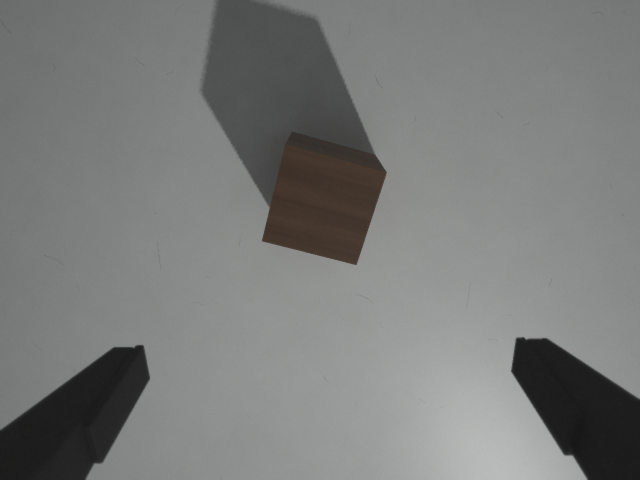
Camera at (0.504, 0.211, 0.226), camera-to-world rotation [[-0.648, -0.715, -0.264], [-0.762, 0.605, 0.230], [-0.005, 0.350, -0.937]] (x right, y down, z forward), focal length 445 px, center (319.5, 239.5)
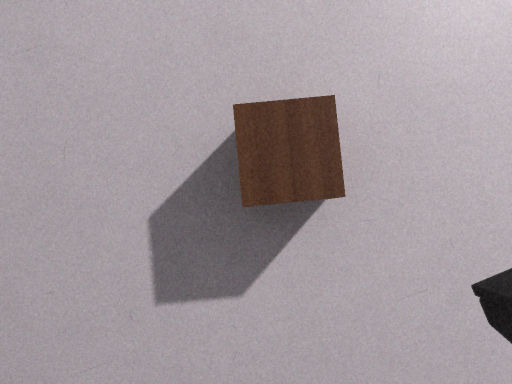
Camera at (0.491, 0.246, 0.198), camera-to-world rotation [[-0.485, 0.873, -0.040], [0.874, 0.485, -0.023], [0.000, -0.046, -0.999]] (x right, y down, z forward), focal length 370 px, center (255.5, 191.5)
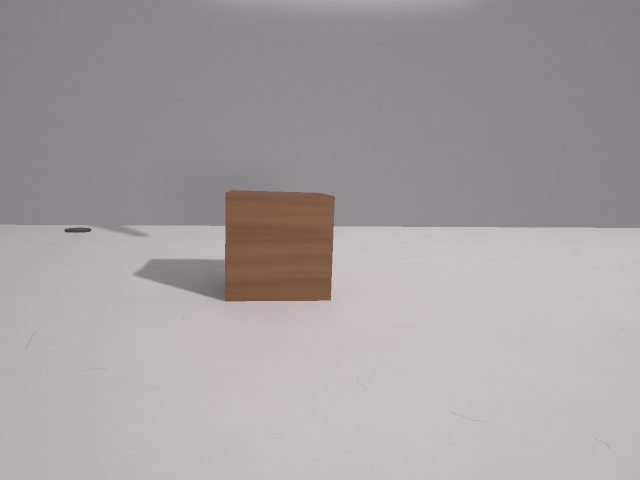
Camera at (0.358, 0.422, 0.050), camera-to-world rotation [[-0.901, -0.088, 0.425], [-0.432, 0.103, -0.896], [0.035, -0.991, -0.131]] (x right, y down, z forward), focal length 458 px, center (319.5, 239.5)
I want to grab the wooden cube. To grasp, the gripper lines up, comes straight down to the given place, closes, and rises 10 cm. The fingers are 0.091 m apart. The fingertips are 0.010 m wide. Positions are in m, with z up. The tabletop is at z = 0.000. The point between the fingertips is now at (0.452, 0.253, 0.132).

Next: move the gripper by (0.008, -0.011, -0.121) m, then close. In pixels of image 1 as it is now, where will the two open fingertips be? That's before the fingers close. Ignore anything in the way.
(239, 190) and (424, 186)

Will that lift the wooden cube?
Yes.

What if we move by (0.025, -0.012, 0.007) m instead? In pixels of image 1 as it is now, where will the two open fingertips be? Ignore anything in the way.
(86, 275) and (512, 265)

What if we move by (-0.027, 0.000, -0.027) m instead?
(240, 363) and (523, 357)

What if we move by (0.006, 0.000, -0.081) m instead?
(207, 234) and (426, 228)

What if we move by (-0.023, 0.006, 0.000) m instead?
(197, 430) and (539, 424)
